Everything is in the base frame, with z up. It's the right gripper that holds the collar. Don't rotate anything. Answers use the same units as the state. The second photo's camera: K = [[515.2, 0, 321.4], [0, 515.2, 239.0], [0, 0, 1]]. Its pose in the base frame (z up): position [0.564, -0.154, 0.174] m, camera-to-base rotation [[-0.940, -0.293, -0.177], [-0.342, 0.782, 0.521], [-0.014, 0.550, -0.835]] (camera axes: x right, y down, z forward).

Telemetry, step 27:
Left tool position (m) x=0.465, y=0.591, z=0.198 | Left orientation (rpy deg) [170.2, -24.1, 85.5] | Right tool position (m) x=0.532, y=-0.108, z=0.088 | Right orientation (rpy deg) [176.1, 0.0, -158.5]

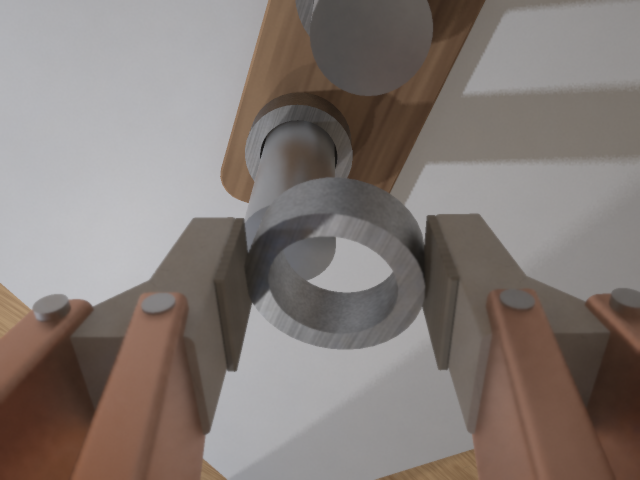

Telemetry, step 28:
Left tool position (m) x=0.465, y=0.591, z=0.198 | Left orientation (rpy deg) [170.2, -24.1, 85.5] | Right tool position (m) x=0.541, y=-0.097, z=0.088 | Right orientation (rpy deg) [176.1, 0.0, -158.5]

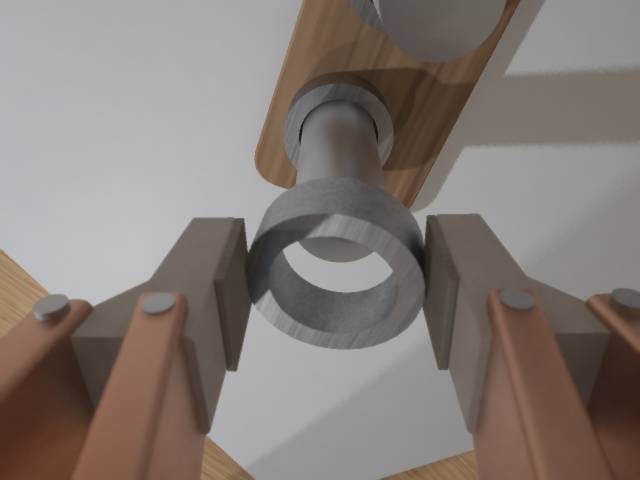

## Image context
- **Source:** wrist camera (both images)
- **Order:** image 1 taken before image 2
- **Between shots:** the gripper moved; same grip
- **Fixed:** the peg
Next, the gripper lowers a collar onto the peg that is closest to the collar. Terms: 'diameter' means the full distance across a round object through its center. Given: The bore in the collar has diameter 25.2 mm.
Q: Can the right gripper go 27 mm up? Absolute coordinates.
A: x=0.541, y=-0.097, z=0.115
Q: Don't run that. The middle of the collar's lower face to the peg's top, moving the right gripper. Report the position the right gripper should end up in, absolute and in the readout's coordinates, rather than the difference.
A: x=0.540, y=-0.096, z=0.075
